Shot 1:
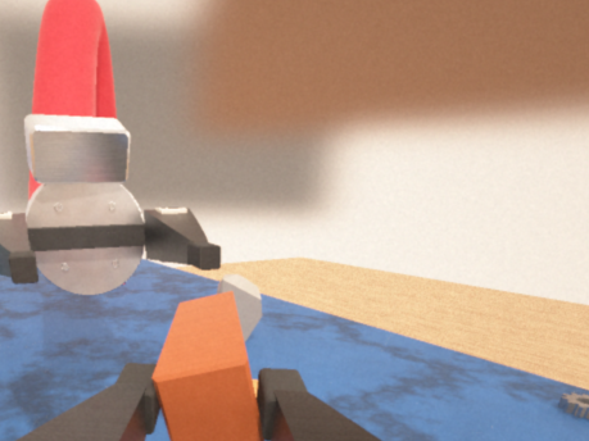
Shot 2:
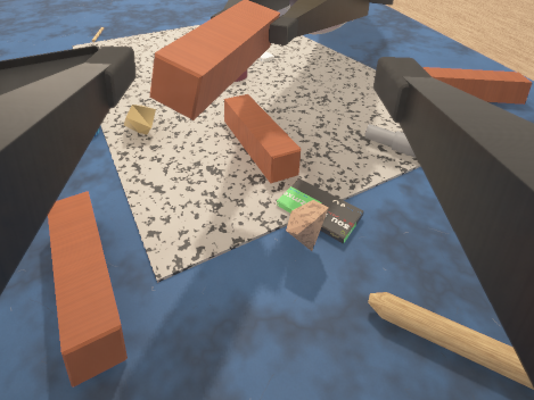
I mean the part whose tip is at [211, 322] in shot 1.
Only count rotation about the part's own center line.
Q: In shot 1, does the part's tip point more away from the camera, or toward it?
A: Away
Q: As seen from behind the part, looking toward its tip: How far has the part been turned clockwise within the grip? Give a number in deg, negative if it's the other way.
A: -15
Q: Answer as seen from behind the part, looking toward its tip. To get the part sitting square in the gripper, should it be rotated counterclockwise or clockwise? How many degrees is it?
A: Clockwise, 15°
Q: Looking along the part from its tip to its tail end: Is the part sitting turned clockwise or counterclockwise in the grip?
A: Clockwise
